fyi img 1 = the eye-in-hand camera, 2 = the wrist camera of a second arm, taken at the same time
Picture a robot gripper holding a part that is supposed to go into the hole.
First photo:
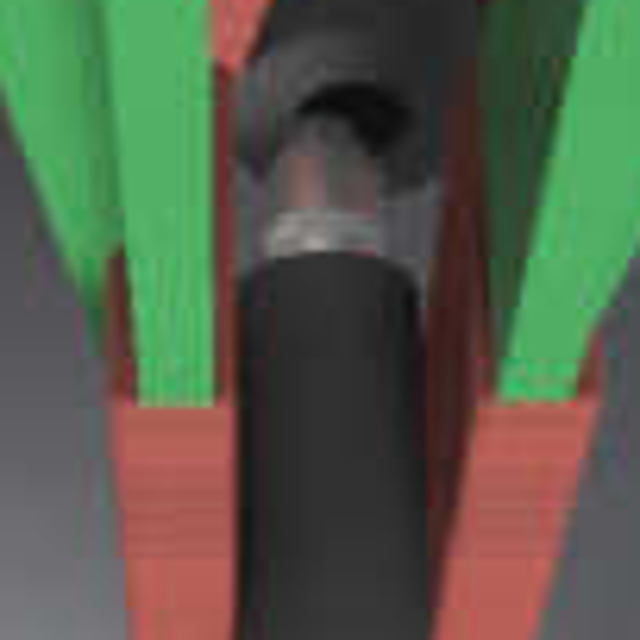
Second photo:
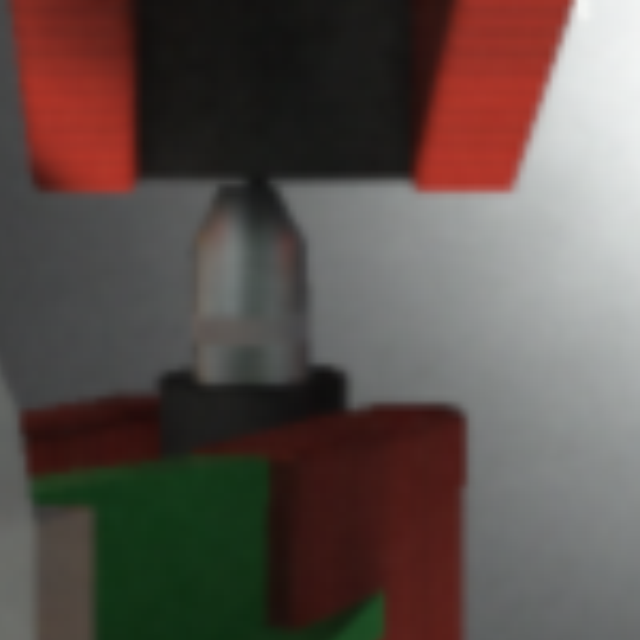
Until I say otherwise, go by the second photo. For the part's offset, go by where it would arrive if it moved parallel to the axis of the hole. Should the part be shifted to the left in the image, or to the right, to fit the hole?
It should be shifted to the right.
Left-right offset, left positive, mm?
2 mm
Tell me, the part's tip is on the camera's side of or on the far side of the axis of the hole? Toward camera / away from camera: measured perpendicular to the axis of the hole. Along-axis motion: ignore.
Far side
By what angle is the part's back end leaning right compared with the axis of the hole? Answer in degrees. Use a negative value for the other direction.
2
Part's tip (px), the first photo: (322, 130)
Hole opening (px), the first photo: (352, 121)
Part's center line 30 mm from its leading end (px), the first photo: (329, 507)
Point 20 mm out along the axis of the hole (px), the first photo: (359, 356)
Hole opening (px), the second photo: (272, 181)
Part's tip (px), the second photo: (247, 186)
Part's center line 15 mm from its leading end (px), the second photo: (253, 393)
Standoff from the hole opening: 0 mm
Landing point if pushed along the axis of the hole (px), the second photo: (247, 181)
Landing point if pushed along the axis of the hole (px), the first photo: (321, 126)
